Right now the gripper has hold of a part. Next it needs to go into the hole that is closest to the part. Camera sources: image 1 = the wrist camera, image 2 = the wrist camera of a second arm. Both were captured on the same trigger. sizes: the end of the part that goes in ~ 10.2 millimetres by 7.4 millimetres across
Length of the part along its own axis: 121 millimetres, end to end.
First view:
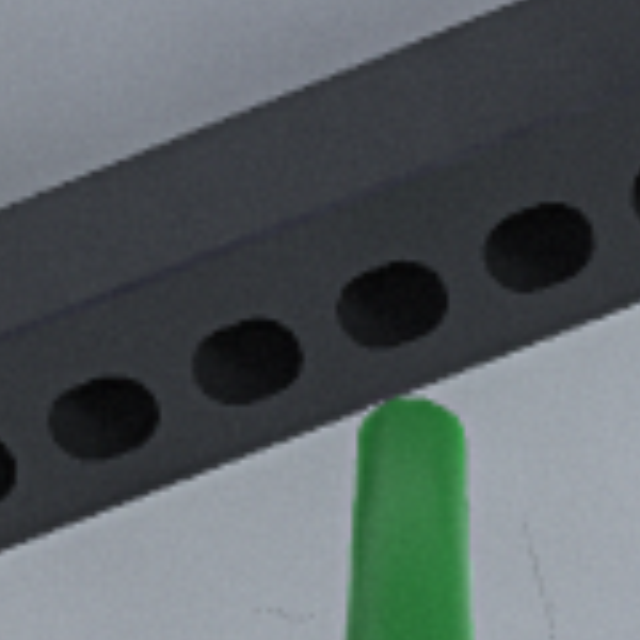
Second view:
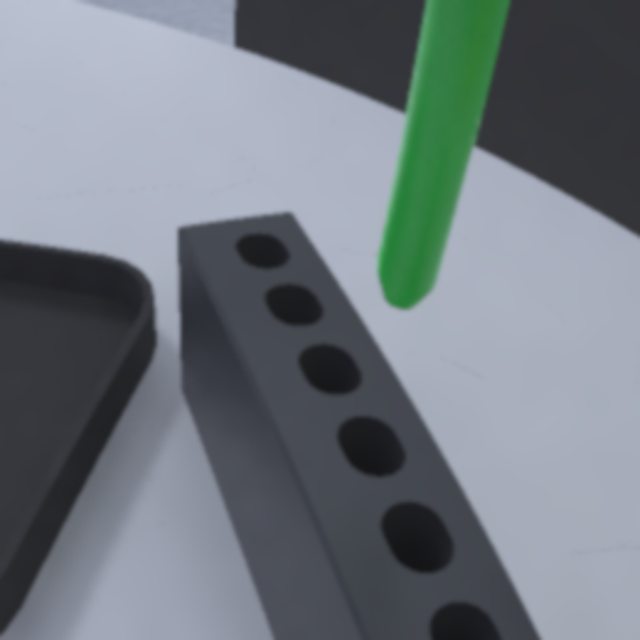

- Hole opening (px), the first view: (392, 305)
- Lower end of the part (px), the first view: (411, 418)
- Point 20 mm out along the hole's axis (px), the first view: (395, 386)
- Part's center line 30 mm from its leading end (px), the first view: (409, 593)
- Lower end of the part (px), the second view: (400, 294)
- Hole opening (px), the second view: (371, 445)
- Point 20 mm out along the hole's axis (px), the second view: (395, 348)
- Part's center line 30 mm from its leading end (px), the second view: (449, 86)
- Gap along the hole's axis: 2.82 cm
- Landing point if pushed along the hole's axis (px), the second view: (366, 437)
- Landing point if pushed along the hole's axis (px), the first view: (406, 299)
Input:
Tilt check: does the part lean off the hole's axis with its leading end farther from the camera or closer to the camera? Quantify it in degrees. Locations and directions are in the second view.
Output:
Farther, 1°
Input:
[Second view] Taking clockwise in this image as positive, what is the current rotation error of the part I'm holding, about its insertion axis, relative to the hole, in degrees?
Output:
+24°
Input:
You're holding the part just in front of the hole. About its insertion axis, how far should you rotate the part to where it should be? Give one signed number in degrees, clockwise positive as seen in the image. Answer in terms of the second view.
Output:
-24°
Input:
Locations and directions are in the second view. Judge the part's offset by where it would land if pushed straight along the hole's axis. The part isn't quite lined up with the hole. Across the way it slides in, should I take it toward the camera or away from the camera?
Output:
toward
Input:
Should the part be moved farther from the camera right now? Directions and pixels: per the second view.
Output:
No
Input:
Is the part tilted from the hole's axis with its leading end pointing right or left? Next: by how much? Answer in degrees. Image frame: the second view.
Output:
Left, 1°
